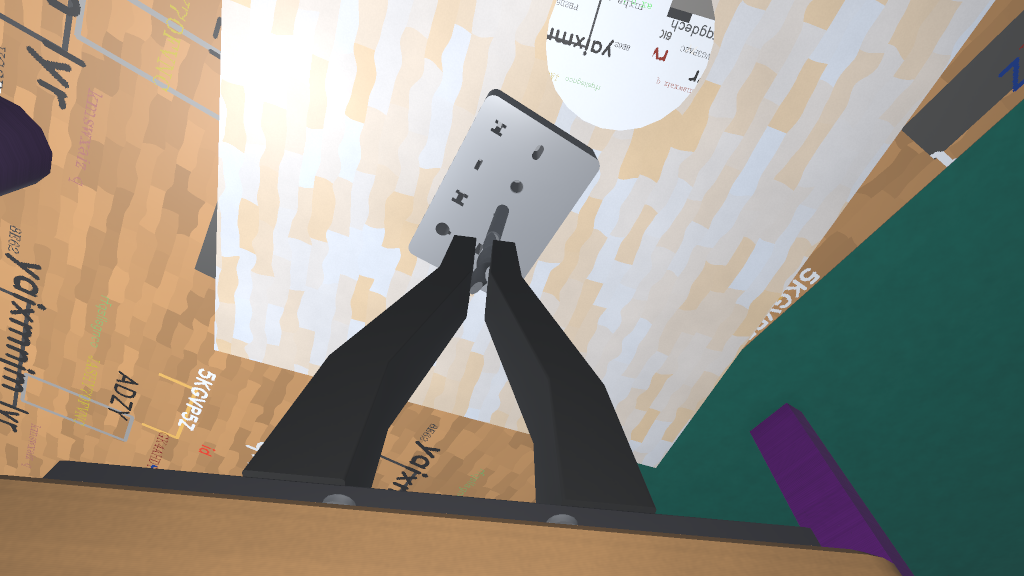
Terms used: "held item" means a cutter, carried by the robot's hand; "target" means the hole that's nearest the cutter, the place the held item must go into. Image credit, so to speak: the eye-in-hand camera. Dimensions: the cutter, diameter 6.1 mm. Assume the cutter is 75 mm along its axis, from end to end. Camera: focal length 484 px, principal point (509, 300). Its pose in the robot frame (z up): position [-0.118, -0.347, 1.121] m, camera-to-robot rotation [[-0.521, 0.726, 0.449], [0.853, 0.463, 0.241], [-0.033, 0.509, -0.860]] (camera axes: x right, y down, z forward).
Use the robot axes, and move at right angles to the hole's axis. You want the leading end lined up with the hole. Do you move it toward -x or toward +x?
-x
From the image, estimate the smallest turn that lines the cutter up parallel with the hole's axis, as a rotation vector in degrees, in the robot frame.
[-4, -2, 0]
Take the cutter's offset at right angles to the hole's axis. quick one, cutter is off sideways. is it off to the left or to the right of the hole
to the left
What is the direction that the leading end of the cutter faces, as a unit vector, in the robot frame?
[-0.03, 0.06, -1.00]
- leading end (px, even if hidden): (502, 210)
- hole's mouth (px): (516, 187)
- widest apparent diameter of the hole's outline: 12 px
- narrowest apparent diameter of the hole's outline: 12 px
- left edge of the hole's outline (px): (510, 186)
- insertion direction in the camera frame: [0.03, -0.51, 0.86]
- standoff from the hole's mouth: 39.0 mm
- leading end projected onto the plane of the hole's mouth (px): (506, 185)
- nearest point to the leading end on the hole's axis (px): (515, 212)
